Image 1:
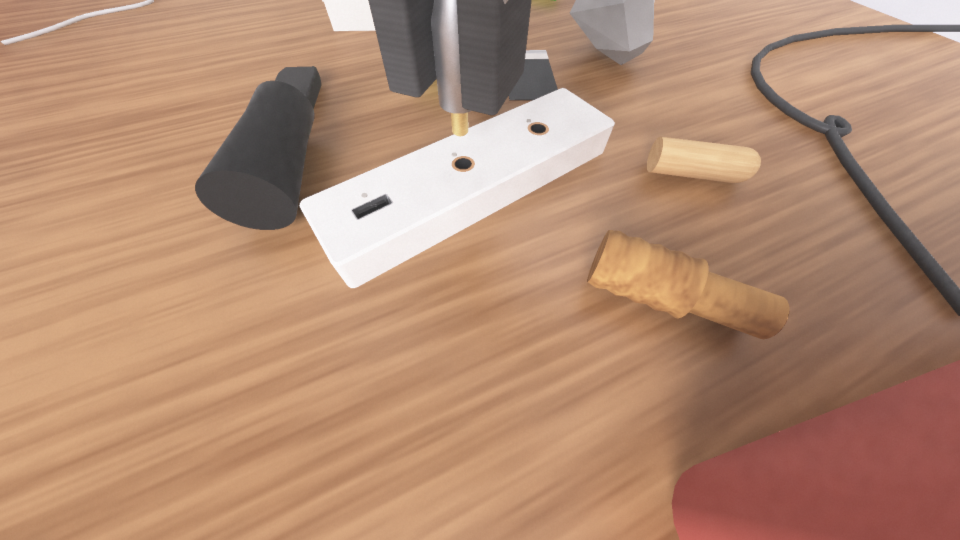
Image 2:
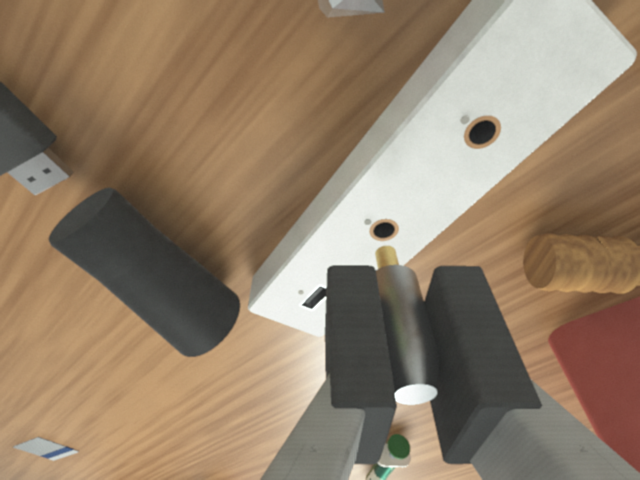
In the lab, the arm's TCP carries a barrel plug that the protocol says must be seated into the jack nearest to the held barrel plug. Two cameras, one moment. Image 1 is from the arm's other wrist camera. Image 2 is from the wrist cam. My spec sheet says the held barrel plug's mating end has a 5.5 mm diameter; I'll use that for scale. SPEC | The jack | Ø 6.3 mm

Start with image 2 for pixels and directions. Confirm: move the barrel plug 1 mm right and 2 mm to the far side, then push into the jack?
Yes. It's already straight, so go ahead.
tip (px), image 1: [460, 133]
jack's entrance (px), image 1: [463, 163]
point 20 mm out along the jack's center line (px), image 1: [460, 111]
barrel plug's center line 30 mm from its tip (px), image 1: [455, 30]
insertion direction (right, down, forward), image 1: [-0.01, 0.52, 0.85]
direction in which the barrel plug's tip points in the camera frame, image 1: [-0.01, 0.51, 0.86]
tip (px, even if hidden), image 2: [384, 250]
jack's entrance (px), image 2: [384, 230]
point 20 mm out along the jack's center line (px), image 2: [394, 282]
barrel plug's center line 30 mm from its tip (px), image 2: [406, 352]
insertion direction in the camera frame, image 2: [-0.01, -0.67, 0.74]
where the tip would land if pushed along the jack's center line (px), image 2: [379, 224]
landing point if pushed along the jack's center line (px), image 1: [461, 159]

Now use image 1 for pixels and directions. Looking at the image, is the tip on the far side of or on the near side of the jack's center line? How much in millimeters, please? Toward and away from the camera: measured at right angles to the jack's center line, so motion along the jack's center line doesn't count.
far side, 3 mm
